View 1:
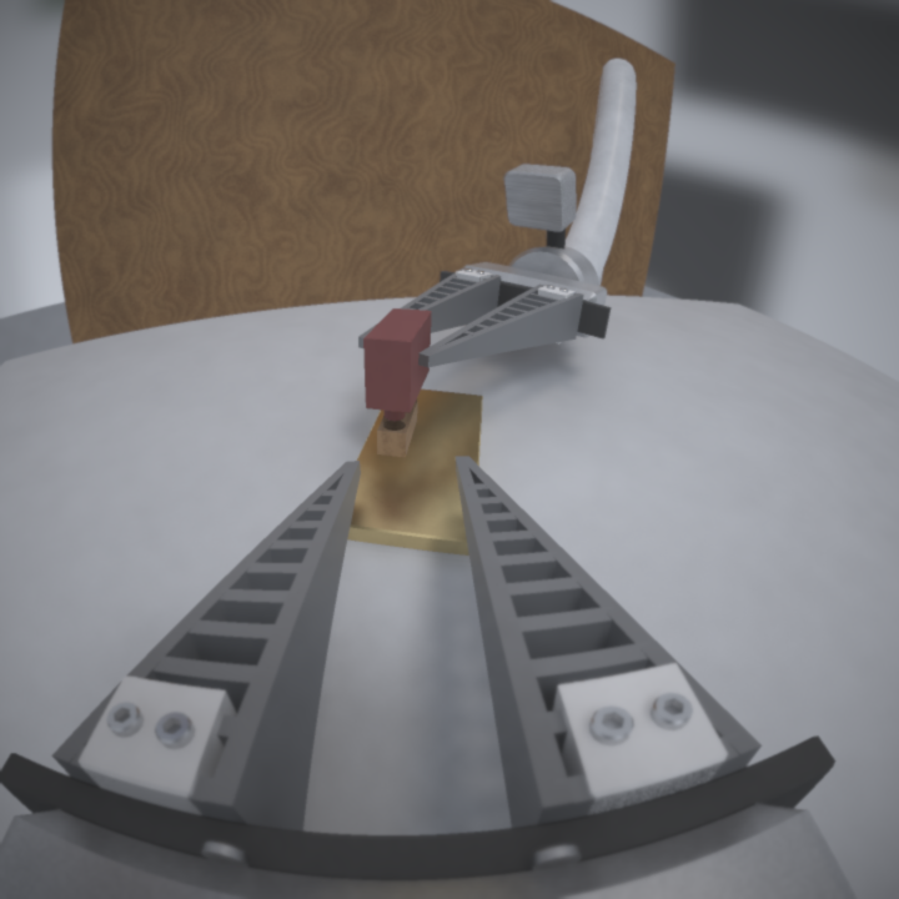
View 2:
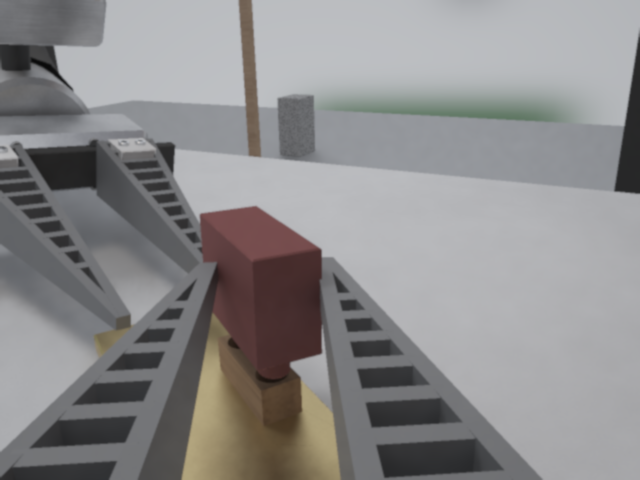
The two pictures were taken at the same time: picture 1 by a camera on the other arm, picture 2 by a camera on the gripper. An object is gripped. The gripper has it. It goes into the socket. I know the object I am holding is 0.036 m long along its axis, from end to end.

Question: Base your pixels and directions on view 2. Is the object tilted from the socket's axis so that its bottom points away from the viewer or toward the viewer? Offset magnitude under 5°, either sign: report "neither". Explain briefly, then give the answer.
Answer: If it were straight, the object would be seen about 59° from end-on
It's seen about 60° from end-on
Its tail end leans 60 - 59 = 1° away from the viewer, so its bottom points toward the viewer
Answer: neither

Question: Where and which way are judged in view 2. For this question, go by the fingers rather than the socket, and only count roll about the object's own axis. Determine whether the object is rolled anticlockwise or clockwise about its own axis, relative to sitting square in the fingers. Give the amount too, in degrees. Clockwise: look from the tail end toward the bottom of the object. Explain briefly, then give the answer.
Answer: Across its bottom, its midline runs from (246, 357) to (274, 350)
Square in the fingers, that would run from (245, 354) to (275, 353)
So it's rolled about 24° anticlockwise
Answer: anticlockwise, 24°

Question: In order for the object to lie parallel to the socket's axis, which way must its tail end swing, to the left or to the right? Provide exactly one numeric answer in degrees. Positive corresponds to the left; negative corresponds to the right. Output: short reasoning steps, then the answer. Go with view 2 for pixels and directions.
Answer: Bottom at (260, 353)
30 mm back along its center line: (255, 250)
If it were straight, that would be at (253, 251)
The difference has a component of 2.5 px to the right
At about 3.93 px/mm, that's 2.5 / 3.93 = 0.6 mm
Its tail end leans asin(0.6 / 30) = 1° that way, so its bottom points to the left
Answer: 1

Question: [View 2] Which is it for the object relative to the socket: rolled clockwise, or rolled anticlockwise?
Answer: clockwise

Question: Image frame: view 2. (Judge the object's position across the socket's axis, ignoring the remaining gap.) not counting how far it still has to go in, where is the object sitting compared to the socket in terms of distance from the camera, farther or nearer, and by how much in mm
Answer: nearer, 2.7 mm
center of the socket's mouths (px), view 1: (398, 413)
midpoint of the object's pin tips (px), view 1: (400, 405)
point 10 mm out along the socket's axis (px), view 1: (399, 391)
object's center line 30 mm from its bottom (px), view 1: (400, 337)
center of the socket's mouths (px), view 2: (256, 356)
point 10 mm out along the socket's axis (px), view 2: (254, 324)
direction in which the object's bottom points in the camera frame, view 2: [0.01, 0.94, 0.33]
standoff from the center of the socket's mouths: 2.3 mm
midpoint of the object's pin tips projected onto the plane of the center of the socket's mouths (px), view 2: (260, 361)
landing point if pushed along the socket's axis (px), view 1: (400, 410)

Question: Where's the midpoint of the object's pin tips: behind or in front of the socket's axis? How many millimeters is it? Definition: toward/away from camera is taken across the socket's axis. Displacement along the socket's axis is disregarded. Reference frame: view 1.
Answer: behind, 2.9 mm

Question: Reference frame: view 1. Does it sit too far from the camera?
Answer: Yes.
